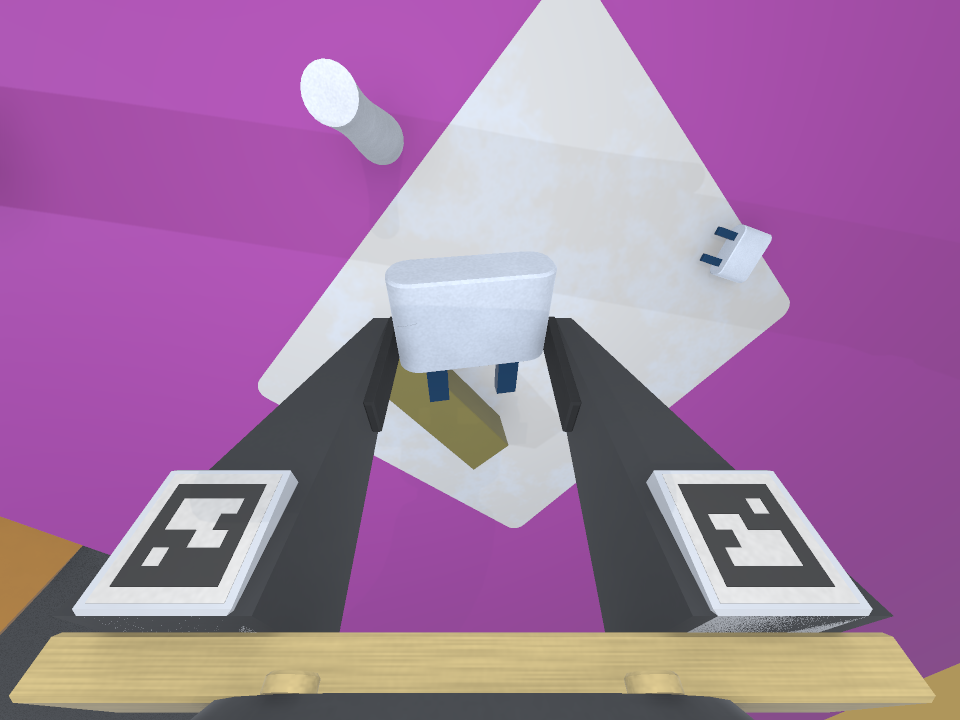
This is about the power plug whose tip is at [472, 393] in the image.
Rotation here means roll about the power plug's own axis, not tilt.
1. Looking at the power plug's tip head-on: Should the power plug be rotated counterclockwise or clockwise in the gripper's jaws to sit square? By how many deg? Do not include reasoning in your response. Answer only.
9° counterclockwise
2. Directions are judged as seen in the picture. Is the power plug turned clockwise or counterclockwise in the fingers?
counterclockwise
